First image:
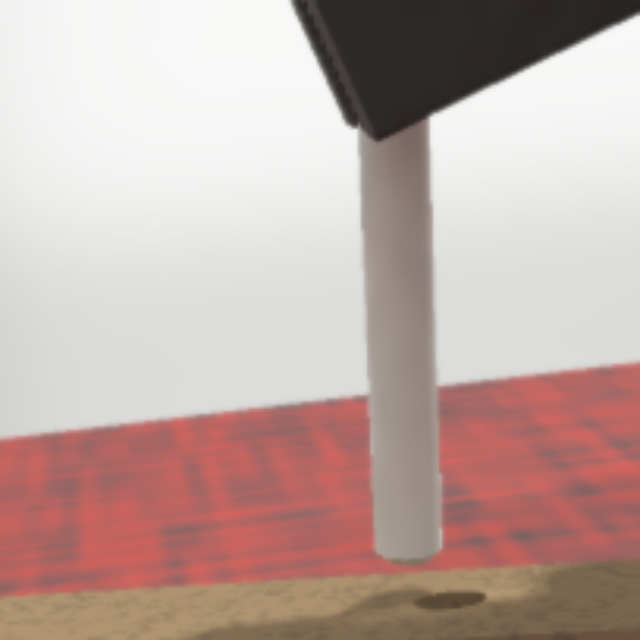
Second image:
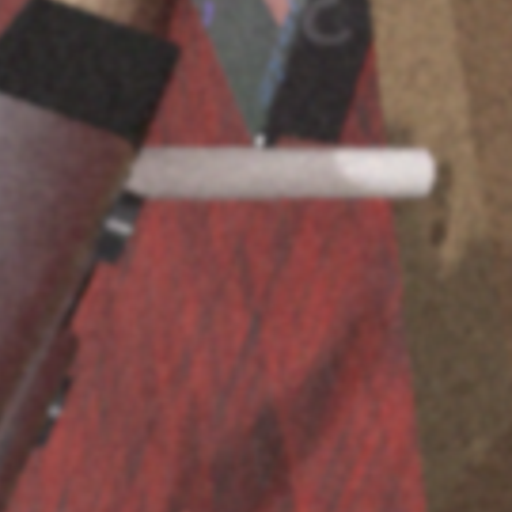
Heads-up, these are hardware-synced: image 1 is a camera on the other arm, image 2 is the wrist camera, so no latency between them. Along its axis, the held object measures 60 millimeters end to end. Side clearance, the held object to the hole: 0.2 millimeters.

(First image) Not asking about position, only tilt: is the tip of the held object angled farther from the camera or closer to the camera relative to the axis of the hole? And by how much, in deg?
Farther, 7 deg
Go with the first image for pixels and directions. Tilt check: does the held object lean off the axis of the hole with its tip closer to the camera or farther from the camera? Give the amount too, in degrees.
Farther, 7 deg
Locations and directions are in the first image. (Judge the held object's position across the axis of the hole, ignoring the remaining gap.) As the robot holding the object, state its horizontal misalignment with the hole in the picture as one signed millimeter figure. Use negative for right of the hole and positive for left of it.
+2.5 mm
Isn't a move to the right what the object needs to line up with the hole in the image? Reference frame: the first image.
Yes
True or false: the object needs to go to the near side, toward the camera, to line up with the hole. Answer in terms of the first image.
True
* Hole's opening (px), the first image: (450, 600)
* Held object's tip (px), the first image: (408, 558)
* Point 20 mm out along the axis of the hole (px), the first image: (420, 289)
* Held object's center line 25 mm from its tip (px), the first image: (395, 175)
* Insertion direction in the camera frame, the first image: [0.10, 0.94, 0.33]
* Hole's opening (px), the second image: (440, 223)
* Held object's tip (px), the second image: (430, 173)
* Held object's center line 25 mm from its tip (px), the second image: (172, 173)
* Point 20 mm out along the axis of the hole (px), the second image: (244, 197)
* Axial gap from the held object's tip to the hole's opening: 2.2 mm
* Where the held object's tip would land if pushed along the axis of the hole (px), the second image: (451, 176)
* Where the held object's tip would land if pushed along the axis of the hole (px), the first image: (412, 590)
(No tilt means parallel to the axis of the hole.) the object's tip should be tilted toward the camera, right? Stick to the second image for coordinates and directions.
no
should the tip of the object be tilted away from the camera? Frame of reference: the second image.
yes
